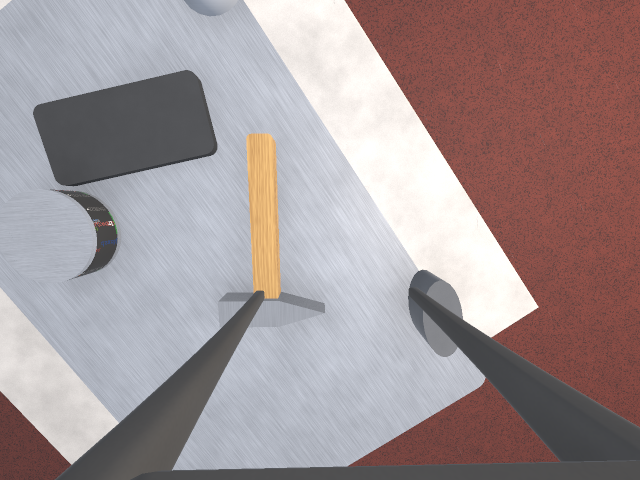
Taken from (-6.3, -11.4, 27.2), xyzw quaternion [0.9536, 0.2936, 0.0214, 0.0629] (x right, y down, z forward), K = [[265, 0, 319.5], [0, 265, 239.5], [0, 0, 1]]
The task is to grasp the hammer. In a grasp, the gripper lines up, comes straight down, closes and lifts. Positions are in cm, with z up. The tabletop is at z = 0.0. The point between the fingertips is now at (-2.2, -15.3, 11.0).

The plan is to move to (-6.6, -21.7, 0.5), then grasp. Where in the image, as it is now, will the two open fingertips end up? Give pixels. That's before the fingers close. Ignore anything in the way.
(216, 286) and (304, 284)

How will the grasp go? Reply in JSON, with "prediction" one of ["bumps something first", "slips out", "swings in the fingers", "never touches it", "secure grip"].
{"prediction": "secure grip"}

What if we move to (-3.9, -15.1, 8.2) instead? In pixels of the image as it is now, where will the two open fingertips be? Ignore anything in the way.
(254, 267) and (378, 264)

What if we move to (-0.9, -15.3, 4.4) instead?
(291, 277) and (395, 275)

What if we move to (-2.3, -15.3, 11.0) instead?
(262, 294) and (407, 291)

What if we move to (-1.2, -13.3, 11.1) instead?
(295, 278) and (441, 275)
